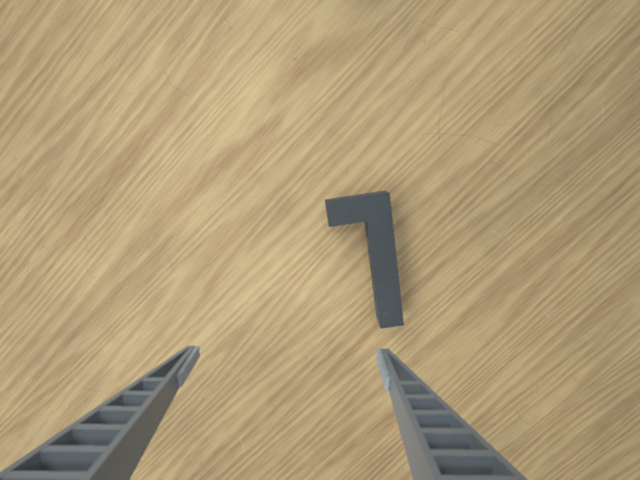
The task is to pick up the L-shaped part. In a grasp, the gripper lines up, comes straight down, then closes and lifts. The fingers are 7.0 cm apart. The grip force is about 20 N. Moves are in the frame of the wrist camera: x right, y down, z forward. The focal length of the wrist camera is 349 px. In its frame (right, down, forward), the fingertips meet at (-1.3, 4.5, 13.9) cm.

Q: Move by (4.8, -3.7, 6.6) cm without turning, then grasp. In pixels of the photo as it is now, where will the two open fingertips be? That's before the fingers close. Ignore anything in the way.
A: (321, 252) and (440, 254)

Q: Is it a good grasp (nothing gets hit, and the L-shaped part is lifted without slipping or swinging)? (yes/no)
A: yes

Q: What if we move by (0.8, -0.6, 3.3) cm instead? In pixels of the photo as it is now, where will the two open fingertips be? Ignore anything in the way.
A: (239, 318) and (381, 320)

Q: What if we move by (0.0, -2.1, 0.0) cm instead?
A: (199, 298) and (376, 301)

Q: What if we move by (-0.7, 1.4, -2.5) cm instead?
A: (152, 419) and (367, 422)
